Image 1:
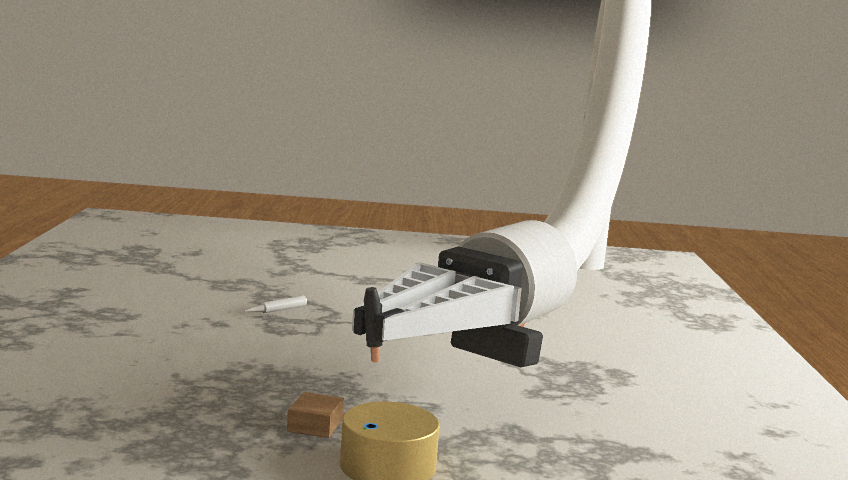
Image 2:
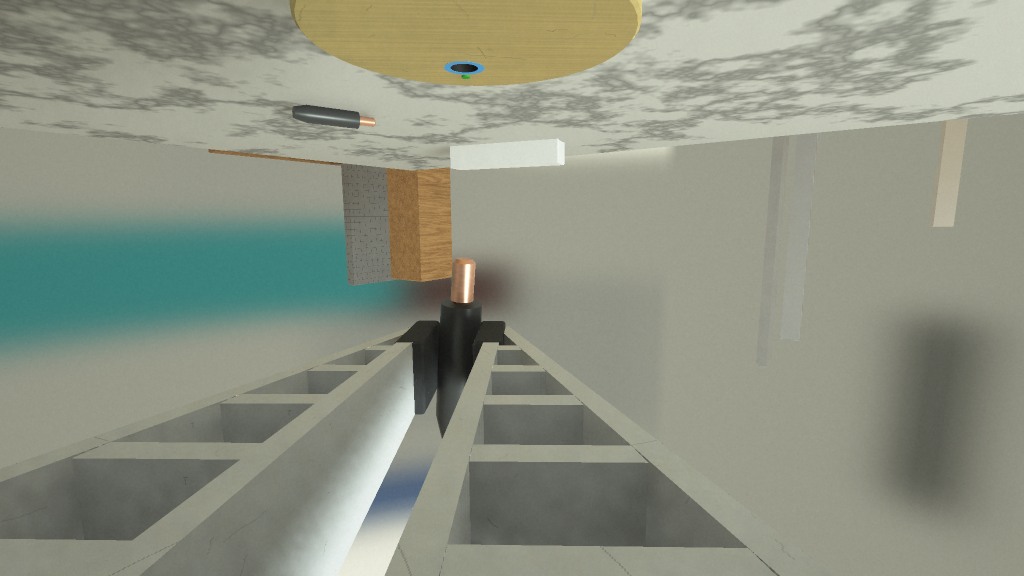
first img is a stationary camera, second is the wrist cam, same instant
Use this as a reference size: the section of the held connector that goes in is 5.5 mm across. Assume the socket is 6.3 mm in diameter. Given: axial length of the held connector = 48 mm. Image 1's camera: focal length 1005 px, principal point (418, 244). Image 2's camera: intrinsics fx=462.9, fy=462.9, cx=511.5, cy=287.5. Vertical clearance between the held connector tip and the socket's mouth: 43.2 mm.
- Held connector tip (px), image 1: (375, 361)
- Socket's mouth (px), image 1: (371, 426)
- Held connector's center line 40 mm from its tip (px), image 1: (371, 300)
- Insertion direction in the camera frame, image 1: [-0.07, 0.97, 0.24]
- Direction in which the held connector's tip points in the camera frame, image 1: [0.05, 0.97, 0.25]
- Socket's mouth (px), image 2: (464, 68)
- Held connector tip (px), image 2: (464, 258)
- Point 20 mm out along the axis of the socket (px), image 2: (466, 158)
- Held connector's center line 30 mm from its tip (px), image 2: (457, 375)
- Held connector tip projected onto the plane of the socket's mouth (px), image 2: (460, 66)
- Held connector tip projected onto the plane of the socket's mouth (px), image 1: (371, 425)

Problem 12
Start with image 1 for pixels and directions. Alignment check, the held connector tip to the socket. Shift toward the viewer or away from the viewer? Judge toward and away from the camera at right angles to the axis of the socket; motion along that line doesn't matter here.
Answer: Toward

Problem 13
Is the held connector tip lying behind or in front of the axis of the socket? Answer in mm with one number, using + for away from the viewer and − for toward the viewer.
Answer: +1.4

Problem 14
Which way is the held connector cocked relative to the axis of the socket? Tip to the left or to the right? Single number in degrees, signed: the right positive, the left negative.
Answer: +7
